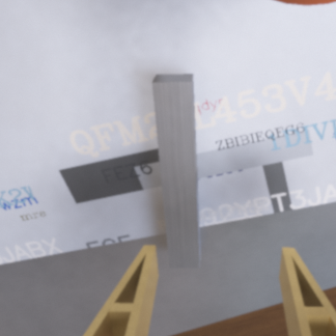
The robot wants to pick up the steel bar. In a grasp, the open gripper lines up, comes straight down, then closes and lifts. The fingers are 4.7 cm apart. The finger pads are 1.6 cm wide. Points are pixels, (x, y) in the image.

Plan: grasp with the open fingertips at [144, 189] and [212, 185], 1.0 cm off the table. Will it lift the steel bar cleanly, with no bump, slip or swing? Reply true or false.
true
